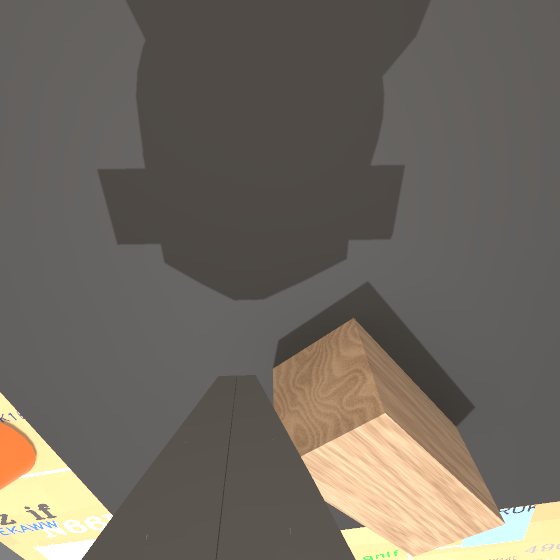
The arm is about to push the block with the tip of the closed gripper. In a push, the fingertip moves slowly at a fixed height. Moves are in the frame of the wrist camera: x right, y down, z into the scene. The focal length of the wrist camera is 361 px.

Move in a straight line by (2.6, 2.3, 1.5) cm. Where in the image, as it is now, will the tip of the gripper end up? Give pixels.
(319, 443)

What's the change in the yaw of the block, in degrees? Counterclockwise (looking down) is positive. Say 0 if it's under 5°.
0

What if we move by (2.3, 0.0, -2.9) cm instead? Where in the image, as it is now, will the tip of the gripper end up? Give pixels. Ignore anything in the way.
(328, 432)

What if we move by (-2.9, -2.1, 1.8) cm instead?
(161, 315)

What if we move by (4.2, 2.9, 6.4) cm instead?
(342, 411)
